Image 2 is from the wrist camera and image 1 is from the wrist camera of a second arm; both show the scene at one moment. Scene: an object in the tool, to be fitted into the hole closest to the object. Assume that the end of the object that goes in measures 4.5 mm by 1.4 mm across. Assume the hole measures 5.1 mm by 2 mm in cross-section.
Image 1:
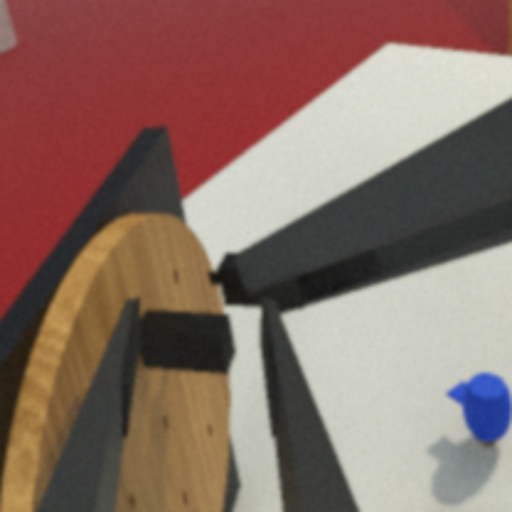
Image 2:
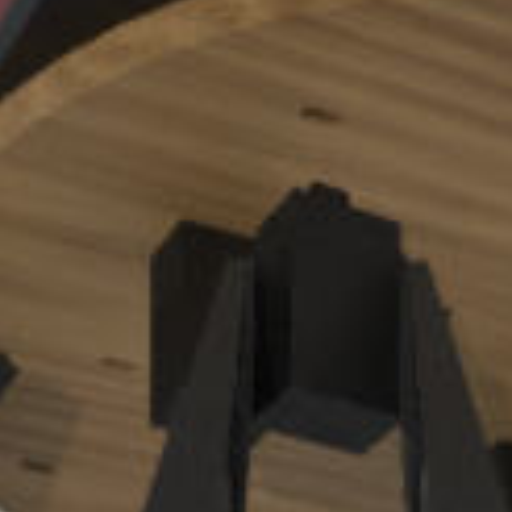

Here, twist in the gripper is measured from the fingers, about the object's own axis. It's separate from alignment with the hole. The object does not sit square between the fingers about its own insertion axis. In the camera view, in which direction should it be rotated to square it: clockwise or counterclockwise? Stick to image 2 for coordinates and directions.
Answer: Counterclockwise

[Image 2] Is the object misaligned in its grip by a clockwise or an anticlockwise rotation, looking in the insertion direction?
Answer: Clockwise

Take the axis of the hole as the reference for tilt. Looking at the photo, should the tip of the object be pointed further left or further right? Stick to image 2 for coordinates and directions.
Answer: It should be pointed further left.

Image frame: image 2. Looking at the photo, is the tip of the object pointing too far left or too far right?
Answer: It's pointing too far right.

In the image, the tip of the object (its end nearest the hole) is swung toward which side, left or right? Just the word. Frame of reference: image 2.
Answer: right
